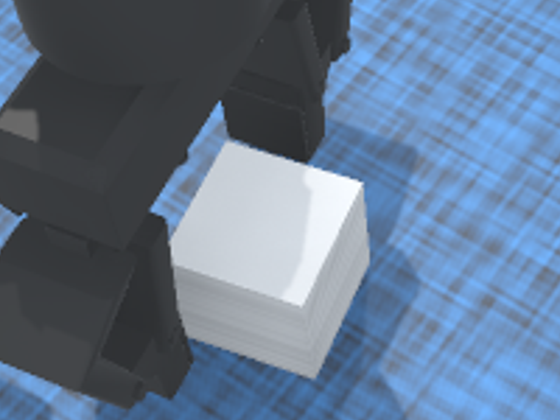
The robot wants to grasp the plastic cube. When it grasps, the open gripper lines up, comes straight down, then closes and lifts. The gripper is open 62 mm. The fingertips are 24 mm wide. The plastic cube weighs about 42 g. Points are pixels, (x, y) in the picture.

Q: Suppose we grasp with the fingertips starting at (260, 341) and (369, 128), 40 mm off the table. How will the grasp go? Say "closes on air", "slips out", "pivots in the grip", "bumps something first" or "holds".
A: closes on air
